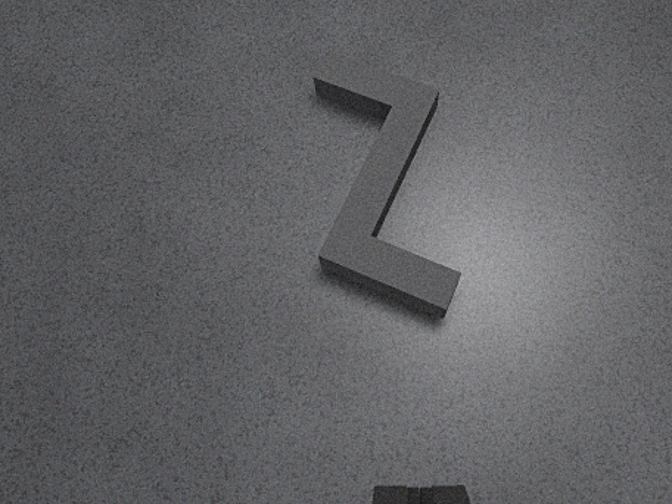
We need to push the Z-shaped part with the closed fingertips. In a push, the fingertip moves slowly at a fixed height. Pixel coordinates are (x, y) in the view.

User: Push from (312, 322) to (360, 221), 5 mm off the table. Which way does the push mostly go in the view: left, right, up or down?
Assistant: up

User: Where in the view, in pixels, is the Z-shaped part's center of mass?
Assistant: (382, 175)

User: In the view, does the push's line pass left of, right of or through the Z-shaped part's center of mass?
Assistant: Through it

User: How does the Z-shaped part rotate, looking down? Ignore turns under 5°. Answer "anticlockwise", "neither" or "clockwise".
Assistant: neither
